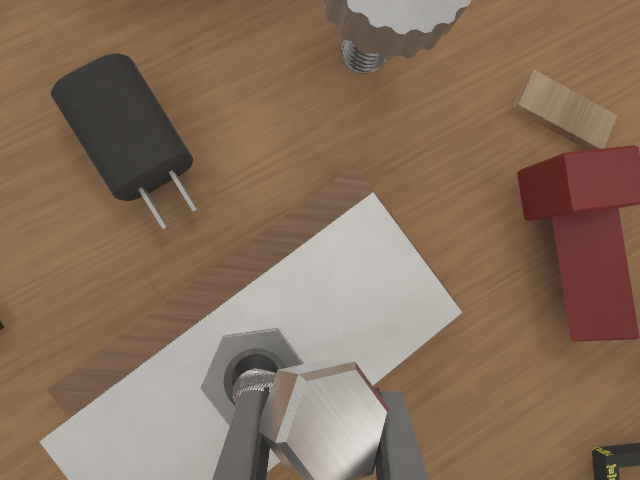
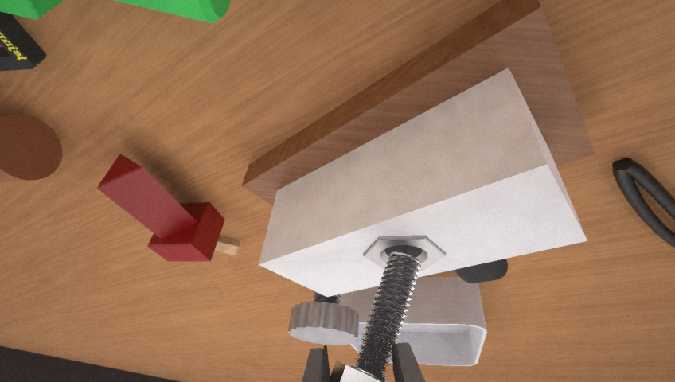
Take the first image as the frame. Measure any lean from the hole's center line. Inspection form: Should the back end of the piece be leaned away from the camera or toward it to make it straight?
The back end should be leaned 11° away from the camera.

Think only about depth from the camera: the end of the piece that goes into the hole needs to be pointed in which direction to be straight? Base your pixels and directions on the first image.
Toward the camera

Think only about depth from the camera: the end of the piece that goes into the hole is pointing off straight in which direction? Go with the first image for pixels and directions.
Away from the camera

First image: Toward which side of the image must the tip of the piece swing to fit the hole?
Right

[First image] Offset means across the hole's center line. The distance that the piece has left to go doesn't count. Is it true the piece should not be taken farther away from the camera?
Yes
